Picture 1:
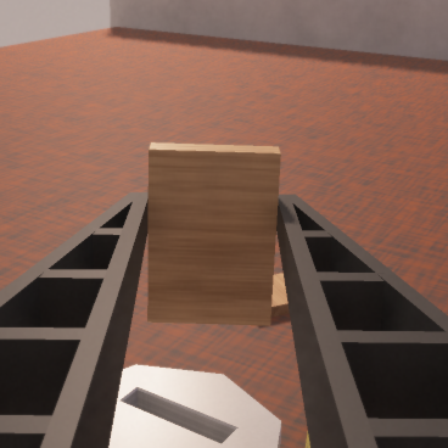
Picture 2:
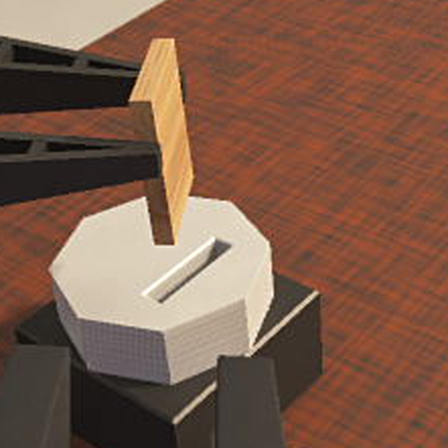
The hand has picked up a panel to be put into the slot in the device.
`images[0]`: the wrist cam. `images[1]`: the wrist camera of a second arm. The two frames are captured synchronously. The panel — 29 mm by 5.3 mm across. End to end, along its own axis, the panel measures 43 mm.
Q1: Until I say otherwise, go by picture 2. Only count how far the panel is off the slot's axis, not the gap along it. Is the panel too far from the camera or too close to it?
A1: Too close to the camera, by 7.5 mm.

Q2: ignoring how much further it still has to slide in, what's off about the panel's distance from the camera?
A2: it's too close

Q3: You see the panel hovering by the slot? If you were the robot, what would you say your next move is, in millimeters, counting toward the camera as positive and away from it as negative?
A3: -7.5 mm

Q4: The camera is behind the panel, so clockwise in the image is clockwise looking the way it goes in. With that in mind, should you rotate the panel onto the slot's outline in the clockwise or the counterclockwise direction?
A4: Rotate it in the clockwise direction.

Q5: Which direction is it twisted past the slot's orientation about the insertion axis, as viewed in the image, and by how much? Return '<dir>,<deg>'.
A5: counterclockwise,32

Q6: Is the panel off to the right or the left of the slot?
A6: It's off to the left.

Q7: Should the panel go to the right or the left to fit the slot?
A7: It should go to the right.

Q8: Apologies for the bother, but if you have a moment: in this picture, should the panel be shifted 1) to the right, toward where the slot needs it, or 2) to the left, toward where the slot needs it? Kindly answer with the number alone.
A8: 1
